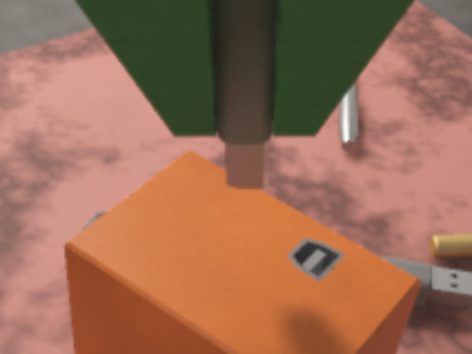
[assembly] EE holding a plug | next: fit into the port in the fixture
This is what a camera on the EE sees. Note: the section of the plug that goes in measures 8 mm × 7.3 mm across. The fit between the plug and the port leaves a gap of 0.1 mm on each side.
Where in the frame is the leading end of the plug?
[244, 176]

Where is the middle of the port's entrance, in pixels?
[314, 257]

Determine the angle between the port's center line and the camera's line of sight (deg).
44 deg

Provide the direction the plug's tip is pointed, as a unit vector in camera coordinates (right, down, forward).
[0.00, 0.68, 0.73]

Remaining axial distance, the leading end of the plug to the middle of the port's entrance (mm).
20.2 mm

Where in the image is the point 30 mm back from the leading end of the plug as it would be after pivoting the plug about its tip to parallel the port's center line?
[259, 46]

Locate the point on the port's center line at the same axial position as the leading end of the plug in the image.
[329, 188]

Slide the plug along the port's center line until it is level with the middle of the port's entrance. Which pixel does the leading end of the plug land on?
[236, 247]

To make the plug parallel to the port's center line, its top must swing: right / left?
right

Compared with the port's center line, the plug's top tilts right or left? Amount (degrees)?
left, 5 deg

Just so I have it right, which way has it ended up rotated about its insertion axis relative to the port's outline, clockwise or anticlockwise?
Anticlockwise

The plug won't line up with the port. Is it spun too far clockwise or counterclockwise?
It's spun 37° too far counterclockwise.

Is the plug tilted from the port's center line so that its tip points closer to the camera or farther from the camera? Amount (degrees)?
farther, 1 deg

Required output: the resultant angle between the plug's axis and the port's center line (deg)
5 deg
